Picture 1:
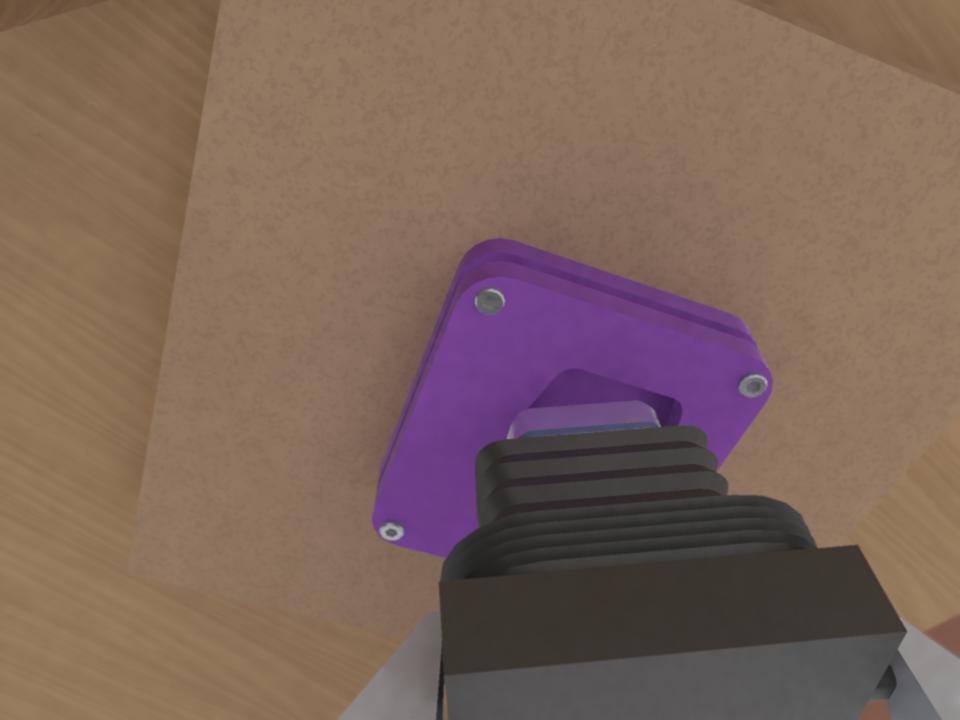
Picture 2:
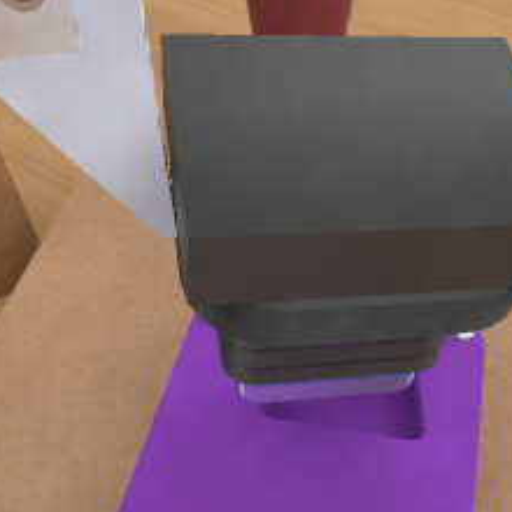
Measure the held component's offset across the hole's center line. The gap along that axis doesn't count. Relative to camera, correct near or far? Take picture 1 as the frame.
Far
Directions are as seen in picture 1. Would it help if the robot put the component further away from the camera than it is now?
Yes
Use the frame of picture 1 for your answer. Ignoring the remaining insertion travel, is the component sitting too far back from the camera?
No.
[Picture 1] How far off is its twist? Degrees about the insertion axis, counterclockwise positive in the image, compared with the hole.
+21
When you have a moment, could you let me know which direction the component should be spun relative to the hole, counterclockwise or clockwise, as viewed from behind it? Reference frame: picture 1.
Clockwise
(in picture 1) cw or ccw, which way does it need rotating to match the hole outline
cw
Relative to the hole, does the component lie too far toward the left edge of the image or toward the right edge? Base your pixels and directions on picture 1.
It lies too far toward the left edge.
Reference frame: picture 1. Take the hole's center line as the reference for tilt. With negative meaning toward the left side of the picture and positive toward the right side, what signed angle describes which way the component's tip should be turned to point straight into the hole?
+5°
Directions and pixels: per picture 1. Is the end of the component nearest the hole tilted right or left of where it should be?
left
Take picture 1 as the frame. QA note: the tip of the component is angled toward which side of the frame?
Left
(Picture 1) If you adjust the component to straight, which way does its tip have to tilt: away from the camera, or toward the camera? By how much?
Away from the camera, 6 degrees
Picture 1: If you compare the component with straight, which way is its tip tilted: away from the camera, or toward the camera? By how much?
Toward the camera, 6 degrees
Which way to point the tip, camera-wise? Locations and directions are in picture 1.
Away from the camera.
